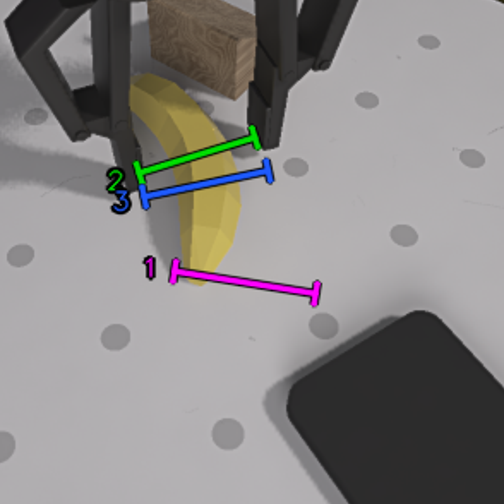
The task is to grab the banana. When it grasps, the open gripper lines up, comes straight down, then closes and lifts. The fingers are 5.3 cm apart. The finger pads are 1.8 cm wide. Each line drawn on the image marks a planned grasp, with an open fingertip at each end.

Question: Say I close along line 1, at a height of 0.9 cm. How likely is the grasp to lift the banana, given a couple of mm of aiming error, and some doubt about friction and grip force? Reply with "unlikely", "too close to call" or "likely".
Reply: unlikely
